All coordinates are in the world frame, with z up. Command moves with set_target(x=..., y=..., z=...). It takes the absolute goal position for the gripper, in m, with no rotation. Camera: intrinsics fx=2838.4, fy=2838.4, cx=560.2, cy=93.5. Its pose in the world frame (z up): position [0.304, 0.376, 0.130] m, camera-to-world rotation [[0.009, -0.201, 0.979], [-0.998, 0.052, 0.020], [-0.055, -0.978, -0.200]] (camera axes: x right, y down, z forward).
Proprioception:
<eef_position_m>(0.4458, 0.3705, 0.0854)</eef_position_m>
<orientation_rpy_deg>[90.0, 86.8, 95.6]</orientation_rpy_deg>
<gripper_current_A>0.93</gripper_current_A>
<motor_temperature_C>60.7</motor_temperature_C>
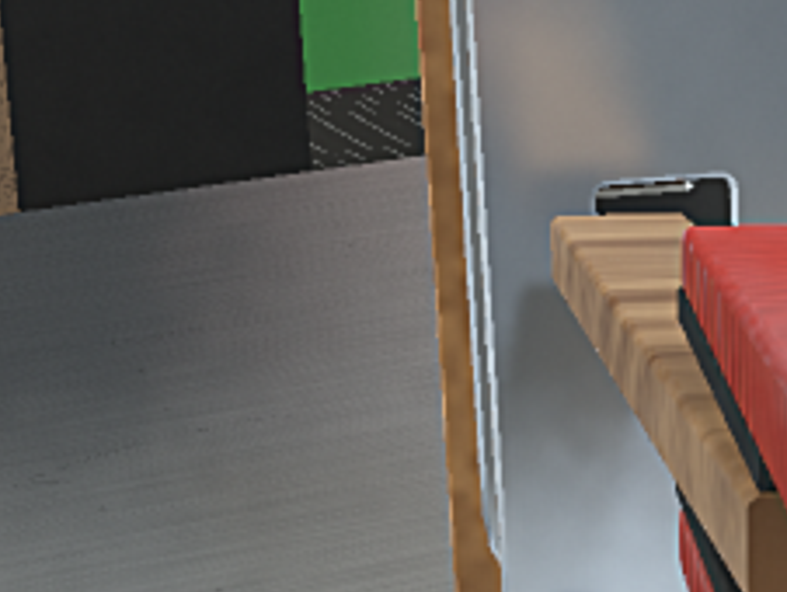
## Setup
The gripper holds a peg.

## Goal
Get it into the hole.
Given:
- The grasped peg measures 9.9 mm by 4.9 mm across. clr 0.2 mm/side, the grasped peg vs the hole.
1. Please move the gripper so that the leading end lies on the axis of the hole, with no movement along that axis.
set_target(x=0.4463, y=0.3660, z=0.0855)
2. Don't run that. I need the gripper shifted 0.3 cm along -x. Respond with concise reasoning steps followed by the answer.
Now at (0.4458, 0.3705, 0.0854)
Move by (-0.0030, 0.0000, 0.0000)
x: 0.4458 - 0.0030 = 0.4428
y: 0.3705 + 0.0000 = 0.3705
z: 0.0854 + 0.0000 = 0.0854
Answer: set_target(x=0.4428, y=0.3705, z=0.0854)
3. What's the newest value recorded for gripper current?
0.93 A
